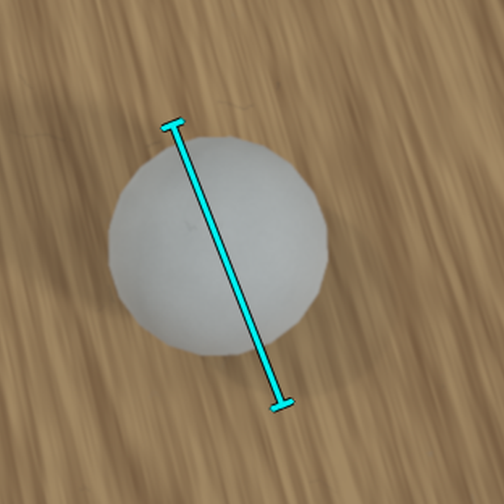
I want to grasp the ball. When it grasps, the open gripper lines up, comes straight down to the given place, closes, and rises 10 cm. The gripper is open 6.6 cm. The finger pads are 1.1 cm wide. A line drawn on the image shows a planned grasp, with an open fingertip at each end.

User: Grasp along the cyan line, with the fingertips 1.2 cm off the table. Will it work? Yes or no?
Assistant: Yes
